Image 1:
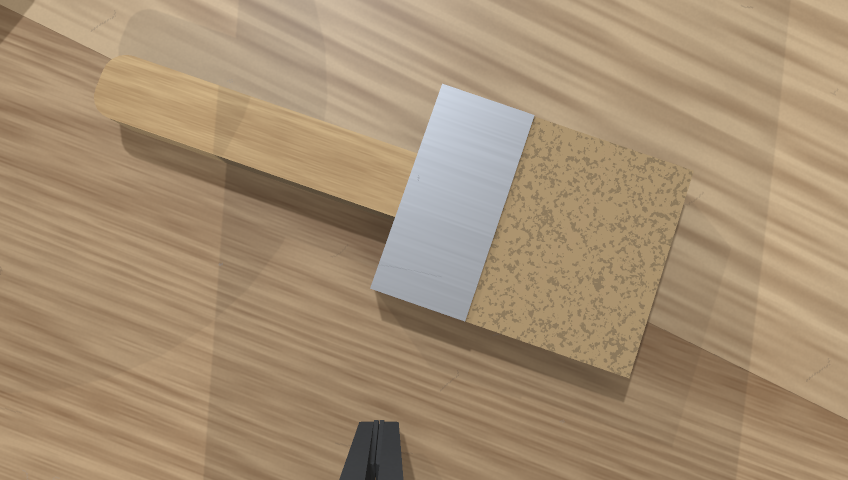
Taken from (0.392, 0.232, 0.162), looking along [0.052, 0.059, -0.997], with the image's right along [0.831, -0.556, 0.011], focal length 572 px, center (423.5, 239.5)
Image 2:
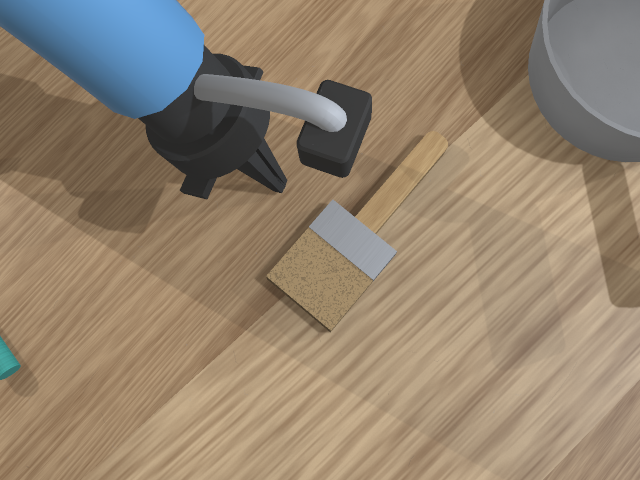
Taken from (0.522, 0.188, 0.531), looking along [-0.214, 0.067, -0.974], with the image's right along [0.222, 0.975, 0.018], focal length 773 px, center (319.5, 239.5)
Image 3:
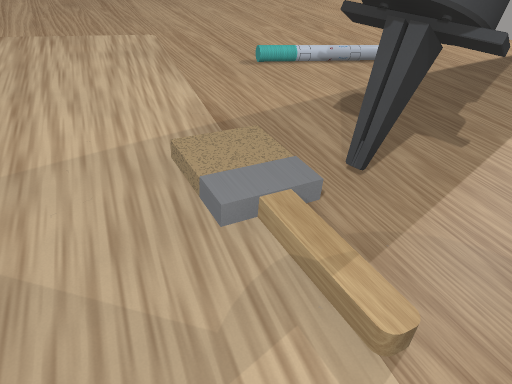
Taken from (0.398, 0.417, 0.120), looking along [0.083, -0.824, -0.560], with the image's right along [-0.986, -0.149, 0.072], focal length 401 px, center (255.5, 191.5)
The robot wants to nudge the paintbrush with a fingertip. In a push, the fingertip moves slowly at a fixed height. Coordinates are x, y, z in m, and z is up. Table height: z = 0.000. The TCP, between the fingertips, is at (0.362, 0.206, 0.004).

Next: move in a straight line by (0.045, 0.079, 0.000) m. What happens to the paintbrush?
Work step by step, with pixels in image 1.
The push goes from (379, 429) to (360, 99).
In image 1, it goes mostly up.
The center of mass is at (438, 199).
The push's line passes left of the center of mass.
Pushing up, left of the center of mass, turns it clockwise.
Answer: It slides, and turns clockwise by about 35° (seen from above).
